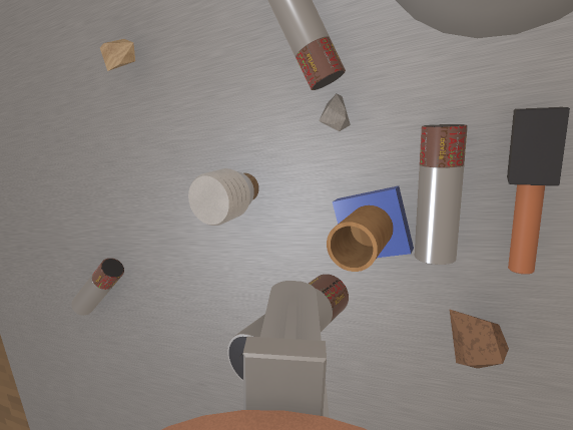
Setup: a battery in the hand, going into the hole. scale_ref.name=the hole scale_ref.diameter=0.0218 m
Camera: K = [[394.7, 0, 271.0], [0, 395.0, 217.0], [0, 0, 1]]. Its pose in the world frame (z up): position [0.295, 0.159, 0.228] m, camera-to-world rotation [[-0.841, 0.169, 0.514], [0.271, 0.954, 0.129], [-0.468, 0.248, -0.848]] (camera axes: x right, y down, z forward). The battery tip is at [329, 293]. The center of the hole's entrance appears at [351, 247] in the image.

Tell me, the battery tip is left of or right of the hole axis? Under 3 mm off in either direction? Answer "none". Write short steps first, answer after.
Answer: Leading end at [329, 293], hole at [351, 247]
Gap along the axis ≈ 5.4 mm
Pushed straight in, it lands at [333, 289]
Its miss has a component of 15.8 px left
Scale that way ≈ 1.93 px/mm
Offset = 15.8 / 1.93 = 8.2 mm
Answer: left
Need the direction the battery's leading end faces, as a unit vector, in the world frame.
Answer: [-0.07, 0.06, -1.00]
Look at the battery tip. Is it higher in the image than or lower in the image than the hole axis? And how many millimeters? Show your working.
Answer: Leading end at [329, 293], hole at [351, 247]
Gap along the axis ≈ 5.4 mm
Pushed straight in, it lands at [333, 289]
Its miss has a component of 45.1 px down in the image
Scale that way ≈ 1.82 px/mm
Offset = 45.1 / 1.82 = 24.8 mm
Answer: 24.8 mm lower
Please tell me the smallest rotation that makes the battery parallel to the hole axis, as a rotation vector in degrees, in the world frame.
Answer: [-4, -4, 0]
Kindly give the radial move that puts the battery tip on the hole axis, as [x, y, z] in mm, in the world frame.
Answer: [-15.4, -21.1, 0.0]
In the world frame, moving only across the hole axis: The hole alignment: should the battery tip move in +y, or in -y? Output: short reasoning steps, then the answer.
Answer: Move right ≈ 8.2 mm, along [-0.95, 0.31, 0.00]
Move down in the image ≈ -24.8 mm, along [0.31, 0.95, 0.00]
y: 8.2 × 0.31 + -24.8 × 0.95 = -21.0 mm
Answer: -y
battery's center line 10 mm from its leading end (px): [321, 300]
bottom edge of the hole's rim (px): [349, 267]
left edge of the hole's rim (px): [330, 243]
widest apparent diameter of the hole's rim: 45 px
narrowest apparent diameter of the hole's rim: 39 px
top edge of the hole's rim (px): [352, 226]
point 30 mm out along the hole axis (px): [330, 268]
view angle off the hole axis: 25°
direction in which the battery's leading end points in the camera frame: [0.54, -0.20, 0.82]
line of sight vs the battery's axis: 33°
